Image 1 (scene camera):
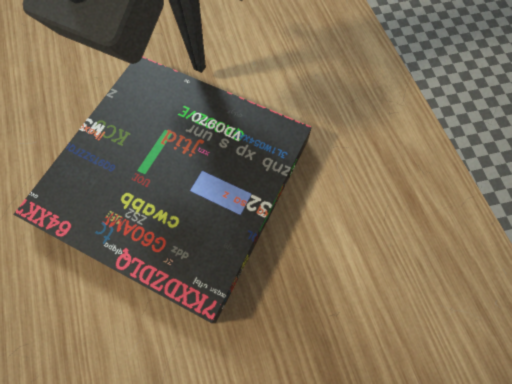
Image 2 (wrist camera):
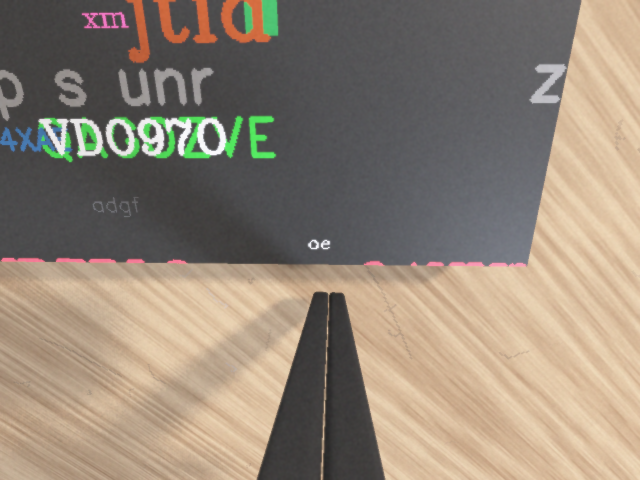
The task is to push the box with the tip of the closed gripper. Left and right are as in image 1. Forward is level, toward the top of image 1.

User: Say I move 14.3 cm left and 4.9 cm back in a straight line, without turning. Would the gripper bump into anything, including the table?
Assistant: Yes
